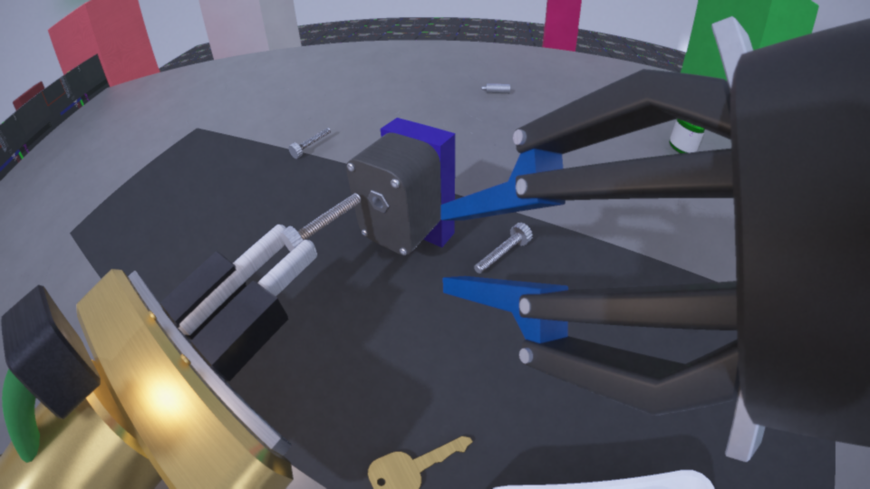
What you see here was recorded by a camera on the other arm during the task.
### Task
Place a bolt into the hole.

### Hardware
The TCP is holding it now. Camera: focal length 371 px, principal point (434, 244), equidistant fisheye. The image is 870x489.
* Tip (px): (357, 197)
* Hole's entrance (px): (377, 202)
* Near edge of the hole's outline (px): (380, 200)
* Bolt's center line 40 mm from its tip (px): (296, 238)
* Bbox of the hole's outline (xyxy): [372, 196, 382, 207]
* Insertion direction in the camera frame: [0.54, -0.62, 0.57]
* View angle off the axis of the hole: 57°
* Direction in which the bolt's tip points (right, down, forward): [0.66, -0.55, 0.51]
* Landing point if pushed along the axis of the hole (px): (360, 195)
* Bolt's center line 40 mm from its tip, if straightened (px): (304, 244)

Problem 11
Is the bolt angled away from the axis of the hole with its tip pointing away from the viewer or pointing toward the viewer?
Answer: Toward

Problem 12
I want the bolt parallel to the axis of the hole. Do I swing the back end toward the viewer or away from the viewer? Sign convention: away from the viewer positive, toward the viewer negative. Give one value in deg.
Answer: -6

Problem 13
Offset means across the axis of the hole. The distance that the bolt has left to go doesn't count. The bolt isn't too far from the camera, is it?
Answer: Yes, it is.

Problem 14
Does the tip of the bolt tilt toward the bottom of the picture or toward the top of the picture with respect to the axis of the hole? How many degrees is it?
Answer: Down, 7°

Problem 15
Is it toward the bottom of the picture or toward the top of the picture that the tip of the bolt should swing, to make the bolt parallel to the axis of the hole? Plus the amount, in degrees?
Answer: Up, 7°
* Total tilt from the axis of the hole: 9°
